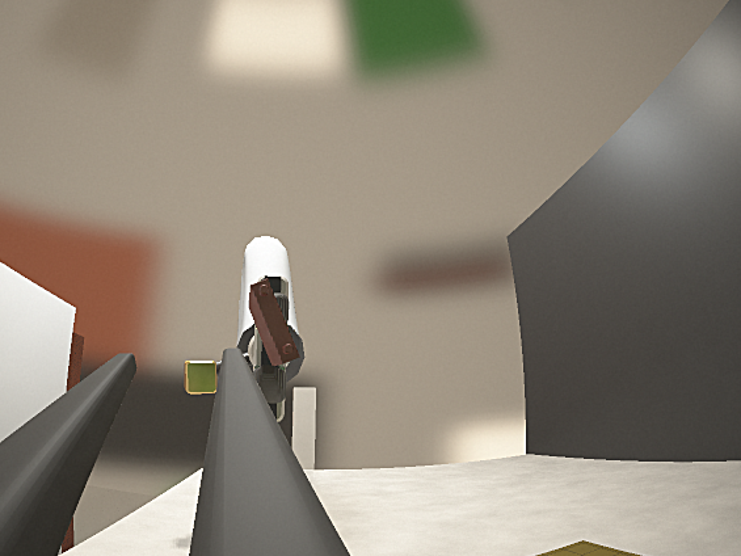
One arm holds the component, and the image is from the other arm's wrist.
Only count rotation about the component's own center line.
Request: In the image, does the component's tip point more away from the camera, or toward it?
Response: Toward
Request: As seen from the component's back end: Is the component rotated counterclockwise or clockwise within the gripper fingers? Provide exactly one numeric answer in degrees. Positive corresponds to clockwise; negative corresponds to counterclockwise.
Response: +24
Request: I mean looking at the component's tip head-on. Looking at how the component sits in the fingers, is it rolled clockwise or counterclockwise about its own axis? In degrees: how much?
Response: 24 degrees counterclockwise
